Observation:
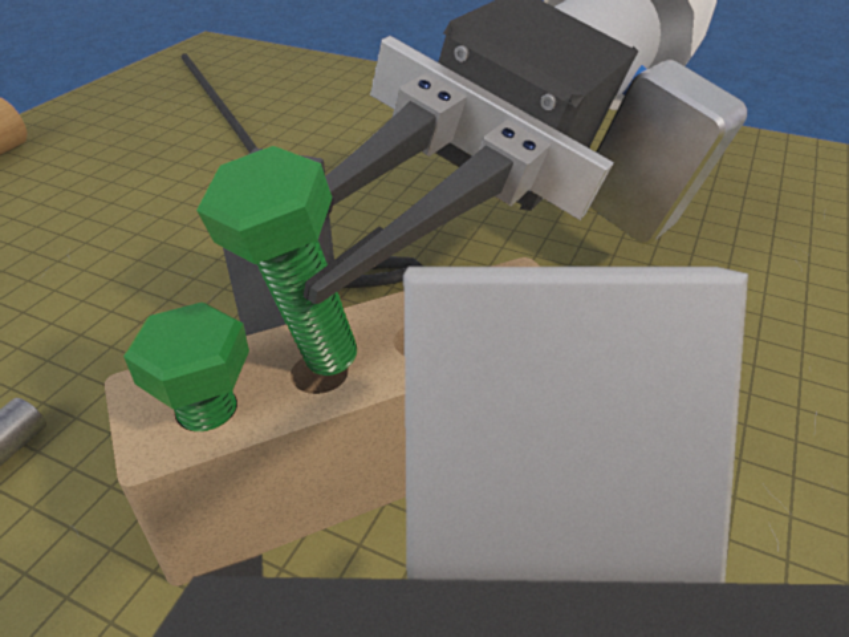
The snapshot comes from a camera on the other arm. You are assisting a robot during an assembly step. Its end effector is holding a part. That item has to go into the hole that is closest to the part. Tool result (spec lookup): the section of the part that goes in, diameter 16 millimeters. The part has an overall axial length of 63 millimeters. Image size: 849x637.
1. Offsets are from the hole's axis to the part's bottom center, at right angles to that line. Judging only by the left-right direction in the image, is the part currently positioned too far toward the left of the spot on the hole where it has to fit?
No

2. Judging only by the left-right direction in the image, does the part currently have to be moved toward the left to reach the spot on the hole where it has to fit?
Yes

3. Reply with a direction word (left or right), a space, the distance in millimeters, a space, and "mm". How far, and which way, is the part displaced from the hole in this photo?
right 4.2 mm

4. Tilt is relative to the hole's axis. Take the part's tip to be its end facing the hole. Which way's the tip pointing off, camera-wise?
Away from the camera.

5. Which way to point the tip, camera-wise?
Toward the camera.

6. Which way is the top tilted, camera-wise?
Toward the camera.

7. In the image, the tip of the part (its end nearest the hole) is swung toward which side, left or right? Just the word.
right

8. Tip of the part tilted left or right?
Right

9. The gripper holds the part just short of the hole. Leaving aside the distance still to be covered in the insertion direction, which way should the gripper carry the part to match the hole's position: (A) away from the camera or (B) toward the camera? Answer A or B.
B

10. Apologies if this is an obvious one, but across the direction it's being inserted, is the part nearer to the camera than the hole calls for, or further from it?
further

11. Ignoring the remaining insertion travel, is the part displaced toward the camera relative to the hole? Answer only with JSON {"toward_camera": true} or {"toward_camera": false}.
{"toward_camera": false}
